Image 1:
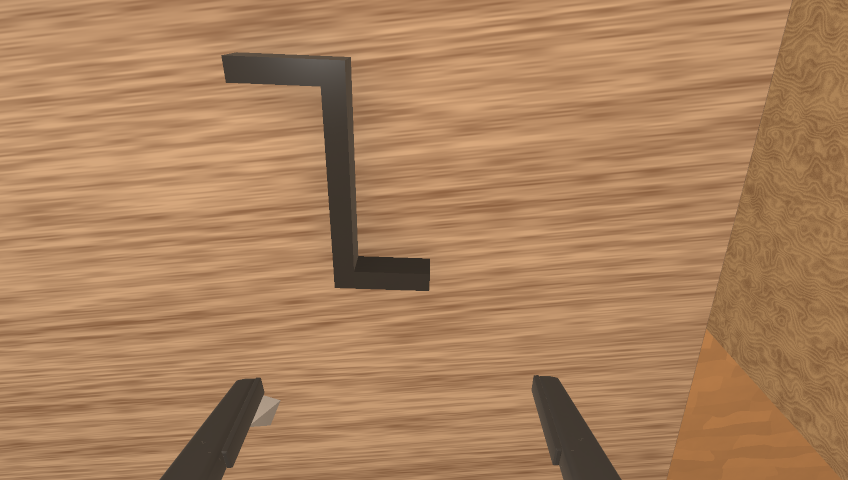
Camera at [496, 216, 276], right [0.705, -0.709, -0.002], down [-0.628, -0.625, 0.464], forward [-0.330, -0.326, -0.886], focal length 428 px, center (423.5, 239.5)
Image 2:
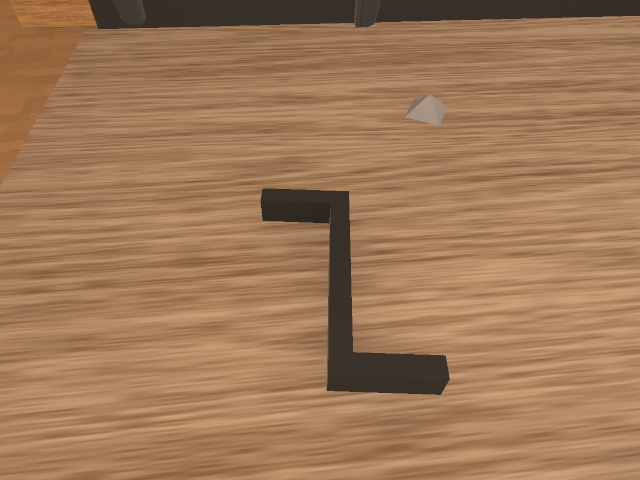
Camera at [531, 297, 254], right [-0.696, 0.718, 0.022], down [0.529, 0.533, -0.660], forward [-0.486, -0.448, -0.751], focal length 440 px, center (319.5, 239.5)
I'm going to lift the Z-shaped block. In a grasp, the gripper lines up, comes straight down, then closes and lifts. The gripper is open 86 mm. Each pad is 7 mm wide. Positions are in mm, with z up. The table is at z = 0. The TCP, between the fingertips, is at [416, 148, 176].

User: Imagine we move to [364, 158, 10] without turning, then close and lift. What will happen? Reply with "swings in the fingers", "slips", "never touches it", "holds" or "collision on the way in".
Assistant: holds

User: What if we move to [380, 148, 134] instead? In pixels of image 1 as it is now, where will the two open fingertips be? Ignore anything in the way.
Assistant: [247, 352] and [444, 351]

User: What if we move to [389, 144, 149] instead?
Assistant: [254, 372] and [469, 370]

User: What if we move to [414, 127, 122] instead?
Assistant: [340, 319] and [531, 317]

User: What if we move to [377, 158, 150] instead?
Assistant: [207, 372] and [423, 370]

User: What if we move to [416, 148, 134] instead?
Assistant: [297, 306] and [509, 304]

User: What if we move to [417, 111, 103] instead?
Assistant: [375, 310] and [548, 308]

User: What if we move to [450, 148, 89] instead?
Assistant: [366, 207] and [547, 204]

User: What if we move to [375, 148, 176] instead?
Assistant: [195, 445] and [439, 443]
